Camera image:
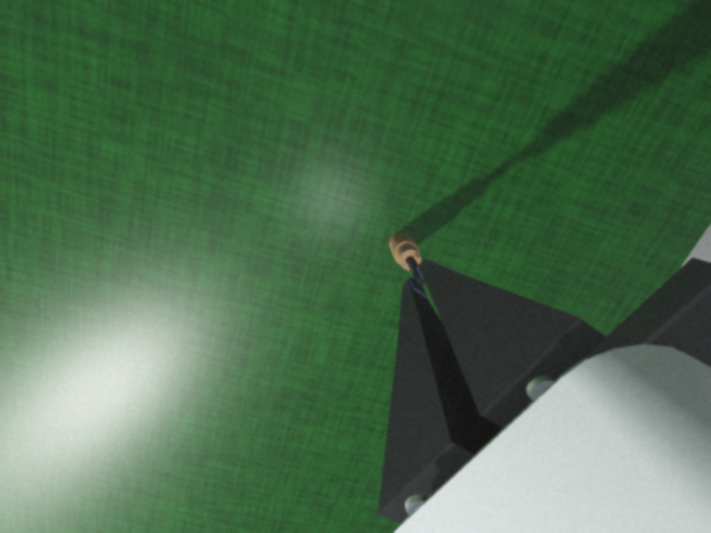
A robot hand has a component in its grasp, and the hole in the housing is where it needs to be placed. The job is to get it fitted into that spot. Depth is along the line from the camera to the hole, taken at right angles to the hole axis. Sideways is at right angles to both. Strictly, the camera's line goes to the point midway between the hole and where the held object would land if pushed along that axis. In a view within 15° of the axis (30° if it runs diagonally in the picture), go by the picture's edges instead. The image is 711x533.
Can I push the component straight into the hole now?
Yes. It's lined up and straight, so guide it straight in.
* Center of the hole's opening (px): [410, 260]
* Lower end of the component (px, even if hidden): [411, 262]
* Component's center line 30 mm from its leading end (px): [421, 280]
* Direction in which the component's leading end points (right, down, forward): [0.00, -0.33, 0.95]
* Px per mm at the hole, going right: 1.6
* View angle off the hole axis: 20°
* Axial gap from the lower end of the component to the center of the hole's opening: 3.9 mm
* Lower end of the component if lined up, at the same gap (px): [411, 262]
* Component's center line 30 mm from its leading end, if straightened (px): [421, 280]
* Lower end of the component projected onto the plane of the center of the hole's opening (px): [410, 260]
